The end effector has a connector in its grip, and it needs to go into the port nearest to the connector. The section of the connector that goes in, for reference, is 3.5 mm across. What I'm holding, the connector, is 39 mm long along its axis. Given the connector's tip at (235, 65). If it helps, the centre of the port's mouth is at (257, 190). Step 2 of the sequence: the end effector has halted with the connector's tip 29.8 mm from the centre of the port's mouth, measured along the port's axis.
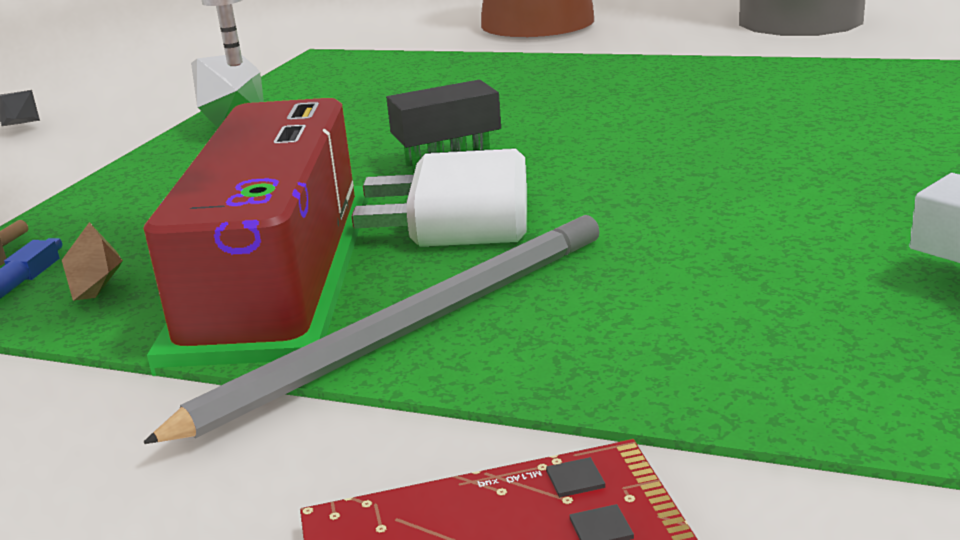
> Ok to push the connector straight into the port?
Yes. It's lined up and straight, so slide it straight in.
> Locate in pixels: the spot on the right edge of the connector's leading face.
(240, 64)
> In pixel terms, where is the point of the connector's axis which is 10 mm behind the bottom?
(226, 19)
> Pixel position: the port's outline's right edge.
(266, 188)
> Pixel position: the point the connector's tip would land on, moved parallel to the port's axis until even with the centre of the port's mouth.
(258, 190)
